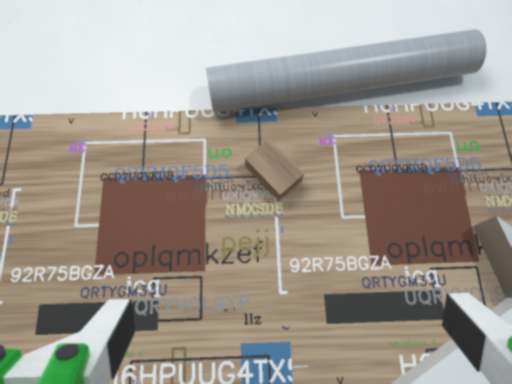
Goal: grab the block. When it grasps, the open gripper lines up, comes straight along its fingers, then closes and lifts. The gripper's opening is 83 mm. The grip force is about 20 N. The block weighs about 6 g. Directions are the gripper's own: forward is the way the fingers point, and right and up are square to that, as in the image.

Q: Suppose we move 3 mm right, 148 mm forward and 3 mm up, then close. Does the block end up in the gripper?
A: No

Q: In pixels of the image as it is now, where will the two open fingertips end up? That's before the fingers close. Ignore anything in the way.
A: [205, 172] and [336, 170]

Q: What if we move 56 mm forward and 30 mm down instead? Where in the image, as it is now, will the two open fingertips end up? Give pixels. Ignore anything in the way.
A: [177, 299] and [372, 295]

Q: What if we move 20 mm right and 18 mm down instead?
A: [211, 369] and [505, 363]

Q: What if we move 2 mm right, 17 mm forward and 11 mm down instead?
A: [159, 312] and [420, 307]

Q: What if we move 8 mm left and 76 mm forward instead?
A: [164, 217] and [347, 214]
